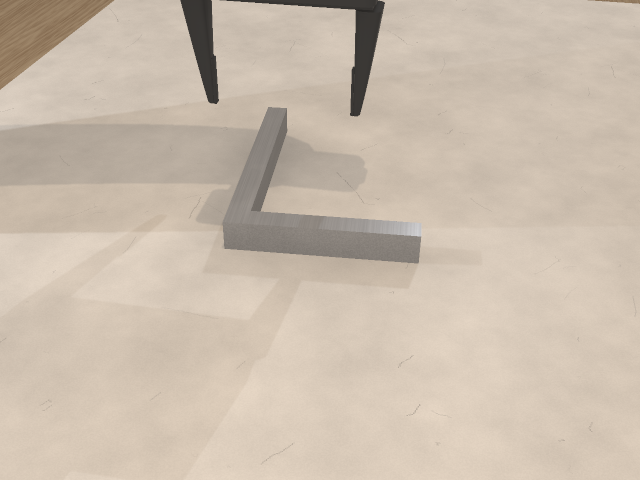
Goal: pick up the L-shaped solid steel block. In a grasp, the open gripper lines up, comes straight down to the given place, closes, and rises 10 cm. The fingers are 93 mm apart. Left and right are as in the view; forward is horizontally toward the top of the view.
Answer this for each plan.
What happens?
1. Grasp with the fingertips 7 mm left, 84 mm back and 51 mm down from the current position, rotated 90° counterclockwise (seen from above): It's held firmly, and lifts cleanly.
